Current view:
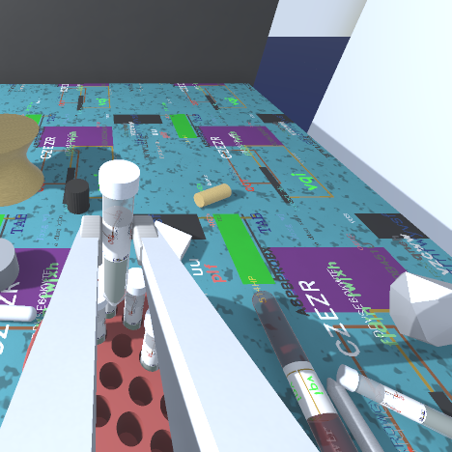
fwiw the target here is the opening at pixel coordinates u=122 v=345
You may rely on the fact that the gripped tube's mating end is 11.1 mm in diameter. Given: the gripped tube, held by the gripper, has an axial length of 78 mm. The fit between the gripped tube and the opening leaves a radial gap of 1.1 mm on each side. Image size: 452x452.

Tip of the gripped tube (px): [113, 303]
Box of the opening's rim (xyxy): [111, 333, 133, 357]
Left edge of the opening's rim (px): [111, 344]
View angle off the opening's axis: 24°
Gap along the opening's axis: 51 mm
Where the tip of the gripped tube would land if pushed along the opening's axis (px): [111, 352]
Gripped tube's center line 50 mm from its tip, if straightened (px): [117, 230]
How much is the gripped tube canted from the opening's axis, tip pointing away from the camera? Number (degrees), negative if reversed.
0
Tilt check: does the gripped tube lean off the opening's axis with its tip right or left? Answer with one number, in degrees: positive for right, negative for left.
0
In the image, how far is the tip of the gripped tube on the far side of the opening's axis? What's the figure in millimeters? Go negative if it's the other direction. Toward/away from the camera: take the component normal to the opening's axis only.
-4
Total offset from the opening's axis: 7 mm
